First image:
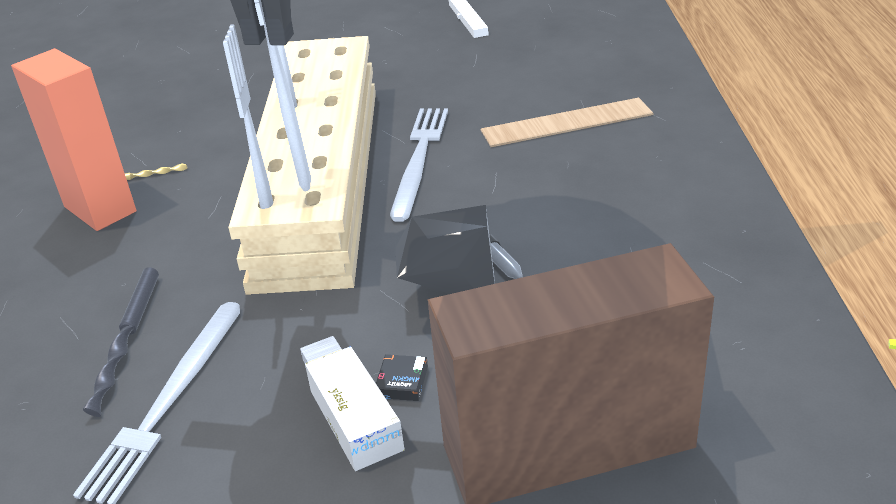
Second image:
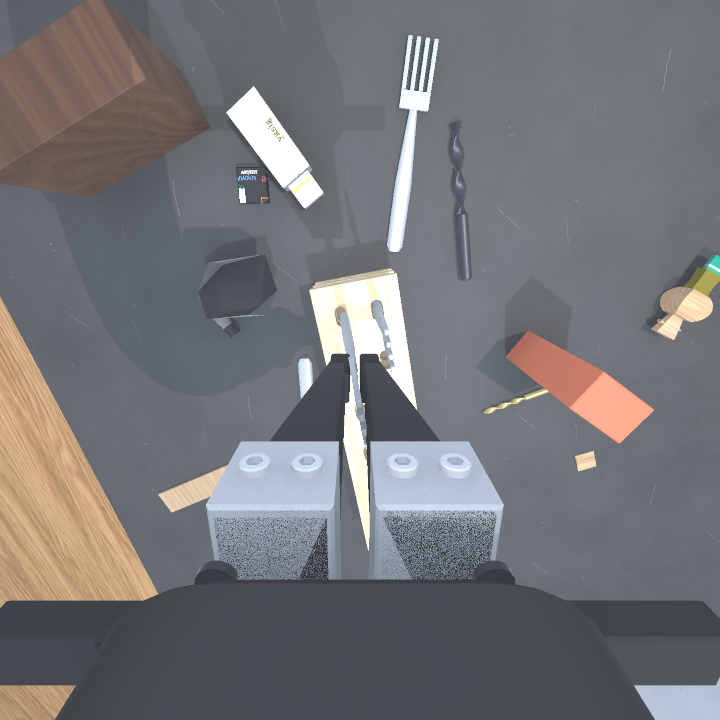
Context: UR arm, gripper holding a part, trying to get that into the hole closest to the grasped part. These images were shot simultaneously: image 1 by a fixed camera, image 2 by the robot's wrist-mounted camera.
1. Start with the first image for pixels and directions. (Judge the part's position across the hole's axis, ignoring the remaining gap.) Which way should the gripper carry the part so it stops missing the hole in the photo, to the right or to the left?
It should carry it to the right.

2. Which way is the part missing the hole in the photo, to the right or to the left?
It's missing it to the left.

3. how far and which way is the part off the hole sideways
1.9 mm left

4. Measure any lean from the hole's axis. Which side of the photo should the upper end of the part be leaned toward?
The right.

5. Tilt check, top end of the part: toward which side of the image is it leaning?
Left

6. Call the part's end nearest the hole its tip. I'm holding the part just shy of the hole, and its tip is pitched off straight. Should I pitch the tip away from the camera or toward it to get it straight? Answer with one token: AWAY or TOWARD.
AWAY

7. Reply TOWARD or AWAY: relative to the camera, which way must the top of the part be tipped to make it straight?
TOWARD

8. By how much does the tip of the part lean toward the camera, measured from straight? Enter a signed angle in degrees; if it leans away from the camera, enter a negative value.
5°

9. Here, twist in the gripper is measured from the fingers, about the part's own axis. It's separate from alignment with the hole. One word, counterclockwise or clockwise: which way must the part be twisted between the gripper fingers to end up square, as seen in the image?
clockwise

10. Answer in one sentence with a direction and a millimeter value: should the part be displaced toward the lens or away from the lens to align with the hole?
It should be displaced 1.1 mm toward the lens.

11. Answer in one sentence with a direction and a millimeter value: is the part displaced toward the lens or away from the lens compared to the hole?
It is displaced 1.1 mm away from the lens.
